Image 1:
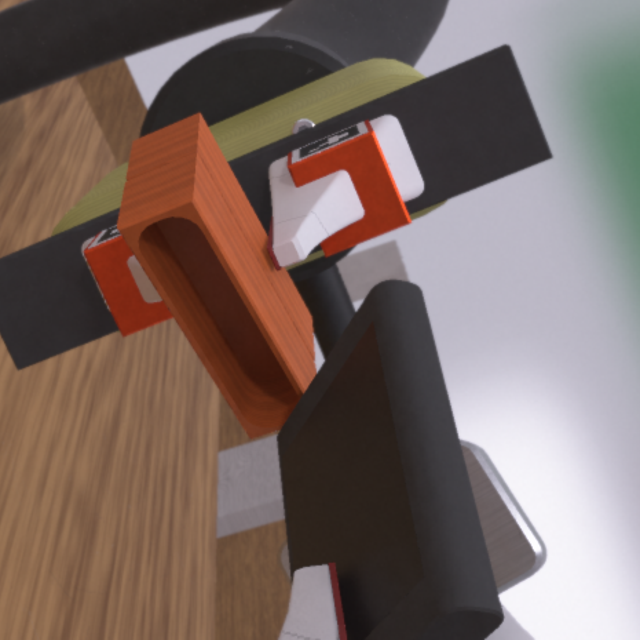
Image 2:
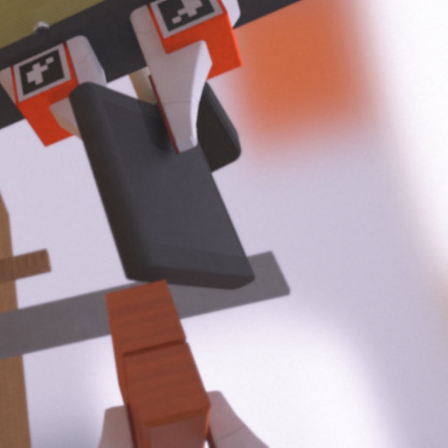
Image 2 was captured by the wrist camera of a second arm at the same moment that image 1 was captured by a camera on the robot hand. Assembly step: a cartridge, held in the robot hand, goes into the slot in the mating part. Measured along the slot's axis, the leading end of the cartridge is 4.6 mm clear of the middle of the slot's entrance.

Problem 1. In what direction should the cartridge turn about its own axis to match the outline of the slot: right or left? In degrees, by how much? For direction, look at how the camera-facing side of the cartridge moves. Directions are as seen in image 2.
right, 44°
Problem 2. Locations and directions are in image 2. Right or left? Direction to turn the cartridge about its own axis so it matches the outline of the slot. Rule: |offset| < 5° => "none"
right
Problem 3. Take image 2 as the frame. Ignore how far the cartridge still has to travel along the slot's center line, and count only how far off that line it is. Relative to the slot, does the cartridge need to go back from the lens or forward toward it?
Back from the lens, 8 mm.
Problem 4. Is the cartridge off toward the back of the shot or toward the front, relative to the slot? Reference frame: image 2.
Toward the front
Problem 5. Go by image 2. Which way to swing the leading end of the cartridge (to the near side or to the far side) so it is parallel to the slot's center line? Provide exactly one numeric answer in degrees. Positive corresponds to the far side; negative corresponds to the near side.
-11
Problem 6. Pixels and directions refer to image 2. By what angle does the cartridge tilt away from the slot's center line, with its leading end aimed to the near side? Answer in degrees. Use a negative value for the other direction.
-11
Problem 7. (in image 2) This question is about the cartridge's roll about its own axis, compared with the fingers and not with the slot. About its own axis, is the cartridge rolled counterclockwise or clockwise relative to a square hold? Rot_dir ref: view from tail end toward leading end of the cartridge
clockwise
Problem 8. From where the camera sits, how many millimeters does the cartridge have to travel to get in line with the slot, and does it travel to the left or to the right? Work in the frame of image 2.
16 mm, to the left
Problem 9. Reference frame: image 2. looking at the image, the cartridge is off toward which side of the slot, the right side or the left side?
the right side
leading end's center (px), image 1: [343, 370]
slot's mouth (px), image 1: [224, 329]
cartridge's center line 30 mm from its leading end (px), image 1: [375, 559]
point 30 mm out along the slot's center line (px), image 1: [219, 480]
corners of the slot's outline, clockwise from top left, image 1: [128, 233], [189, 208], [309, 415], [254, 433]
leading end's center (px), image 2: [196, 279]
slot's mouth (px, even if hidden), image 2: [138, 336]
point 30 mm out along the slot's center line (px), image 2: [104, 230]
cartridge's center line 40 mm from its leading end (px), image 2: [139, 128]
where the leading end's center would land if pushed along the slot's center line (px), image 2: [203, 297]
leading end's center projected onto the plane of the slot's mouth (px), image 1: [341, 349]
